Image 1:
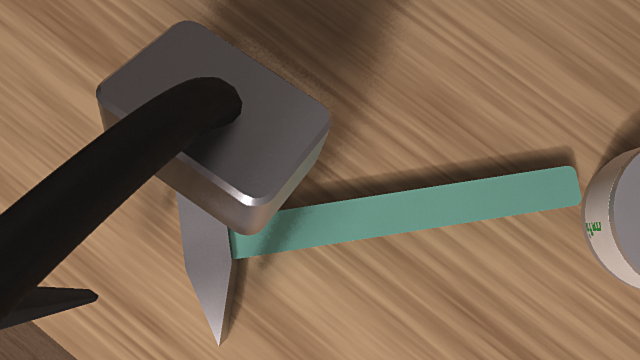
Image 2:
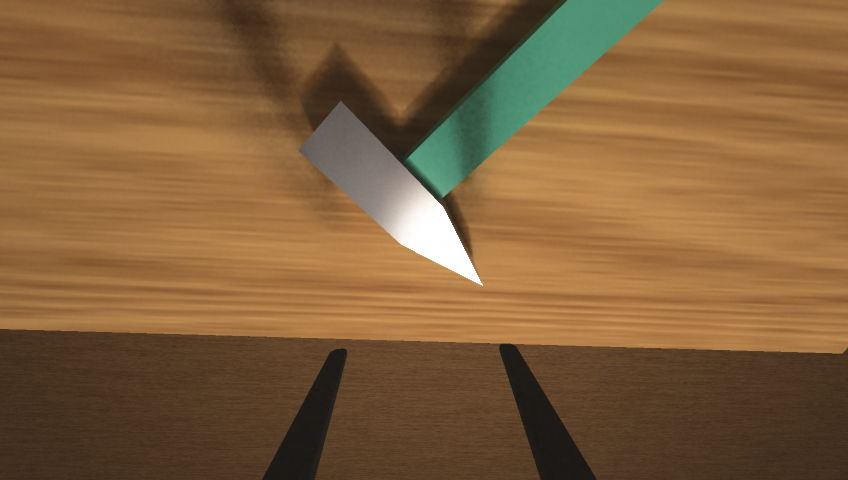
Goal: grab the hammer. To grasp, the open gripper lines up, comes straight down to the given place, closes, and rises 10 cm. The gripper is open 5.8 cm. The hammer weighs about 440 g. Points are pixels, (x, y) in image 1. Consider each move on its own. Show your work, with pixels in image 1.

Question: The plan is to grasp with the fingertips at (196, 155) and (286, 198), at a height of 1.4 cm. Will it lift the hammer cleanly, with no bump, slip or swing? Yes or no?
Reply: Way in: clear.
The fingers overlap it by 1.1 cm from their tips.
They only catch its edge, so the first finger pushes it aside.
Answer: No

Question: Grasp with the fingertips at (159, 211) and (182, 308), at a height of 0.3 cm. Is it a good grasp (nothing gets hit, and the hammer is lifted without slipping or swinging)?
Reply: Way in: clear.
Between the pads: nothing. They close 1.0 cm to the side of it.
Answer: No
